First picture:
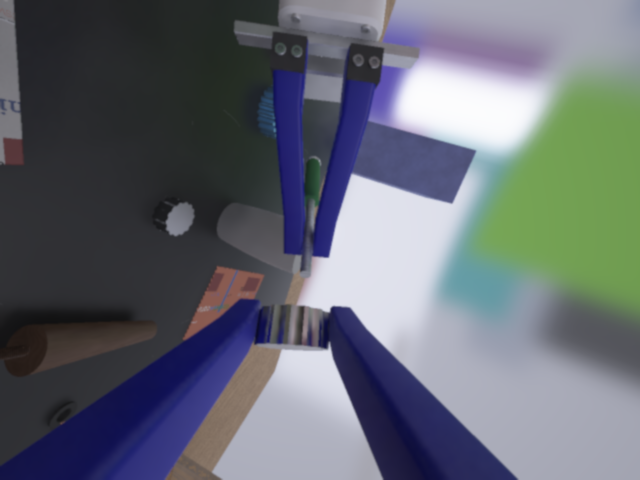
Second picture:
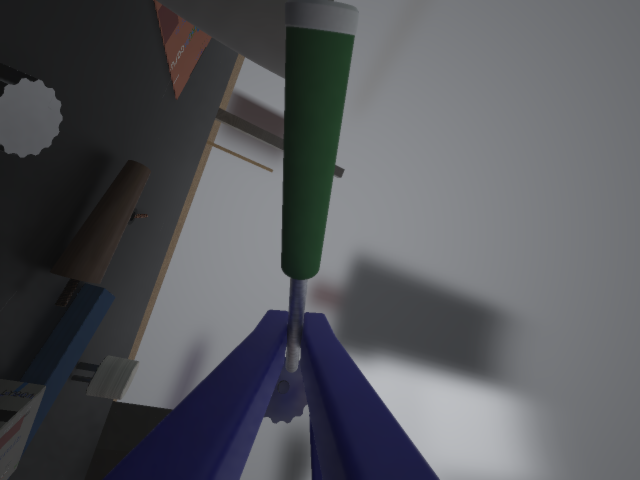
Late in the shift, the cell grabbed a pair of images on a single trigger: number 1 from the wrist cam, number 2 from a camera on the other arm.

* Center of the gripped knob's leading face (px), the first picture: x=295, y=312
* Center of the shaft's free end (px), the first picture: x=305, y=274
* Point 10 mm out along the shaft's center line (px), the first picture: x=304, y=291
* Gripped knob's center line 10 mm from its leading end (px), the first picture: x=292, y=337
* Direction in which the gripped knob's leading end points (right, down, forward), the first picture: [0.06, -0.88, 0.48]
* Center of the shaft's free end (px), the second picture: x=291, y=365
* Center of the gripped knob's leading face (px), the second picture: x=283, y=387
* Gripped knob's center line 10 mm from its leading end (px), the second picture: x=283, y=387
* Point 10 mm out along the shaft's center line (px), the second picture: x=290, y=375
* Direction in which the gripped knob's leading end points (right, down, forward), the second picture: [0.09, -0.53, -0.84]
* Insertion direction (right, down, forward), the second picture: [0.10, -0.79, -0.60]
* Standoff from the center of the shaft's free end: 21.6 mm
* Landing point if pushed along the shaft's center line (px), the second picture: x=284, y=367
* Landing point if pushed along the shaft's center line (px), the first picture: x=298, y=273
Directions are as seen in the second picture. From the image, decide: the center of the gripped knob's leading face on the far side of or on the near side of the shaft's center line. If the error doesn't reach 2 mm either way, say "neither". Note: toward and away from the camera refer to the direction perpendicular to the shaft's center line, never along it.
neither
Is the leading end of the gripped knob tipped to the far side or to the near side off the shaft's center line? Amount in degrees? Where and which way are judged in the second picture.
Near side, 20°
